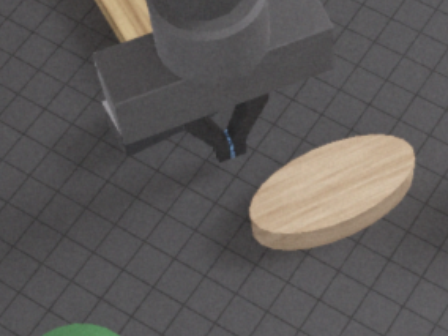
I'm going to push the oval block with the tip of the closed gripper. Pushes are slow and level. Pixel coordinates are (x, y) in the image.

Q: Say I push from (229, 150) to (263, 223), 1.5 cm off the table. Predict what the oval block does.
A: It slides, and turns counterclockwise by about 25° (seen from above).
